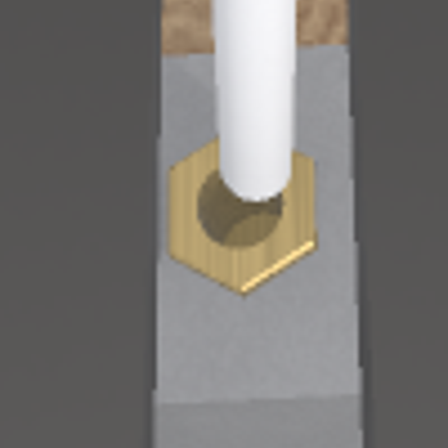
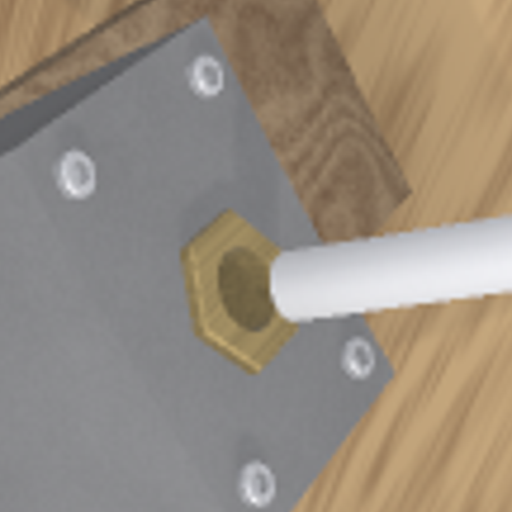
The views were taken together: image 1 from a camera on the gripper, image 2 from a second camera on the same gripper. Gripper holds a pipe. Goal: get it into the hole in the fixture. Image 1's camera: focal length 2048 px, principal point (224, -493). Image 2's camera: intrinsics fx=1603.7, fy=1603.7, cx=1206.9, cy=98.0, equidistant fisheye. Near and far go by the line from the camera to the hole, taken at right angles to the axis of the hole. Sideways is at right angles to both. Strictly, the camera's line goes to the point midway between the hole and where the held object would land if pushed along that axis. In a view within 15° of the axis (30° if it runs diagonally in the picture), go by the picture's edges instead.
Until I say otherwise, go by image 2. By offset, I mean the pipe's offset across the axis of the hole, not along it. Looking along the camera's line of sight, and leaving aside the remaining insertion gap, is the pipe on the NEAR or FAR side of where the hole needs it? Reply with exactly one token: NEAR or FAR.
FAR
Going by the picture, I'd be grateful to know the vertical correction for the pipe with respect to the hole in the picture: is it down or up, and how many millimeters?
Up, 1 mm
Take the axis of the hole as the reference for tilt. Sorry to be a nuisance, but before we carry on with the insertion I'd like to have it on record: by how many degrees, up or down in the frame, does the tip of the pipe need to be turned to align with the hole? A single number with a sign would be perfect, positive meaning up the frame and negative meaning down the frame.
-7.9°
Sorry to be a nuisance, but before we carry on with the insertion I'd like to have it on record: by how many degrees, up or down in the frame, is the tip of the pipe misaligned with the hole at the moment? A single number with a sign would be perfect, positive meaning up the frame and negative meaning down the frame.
+7.9°
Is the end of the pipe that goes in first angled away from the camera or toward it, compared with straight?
toward
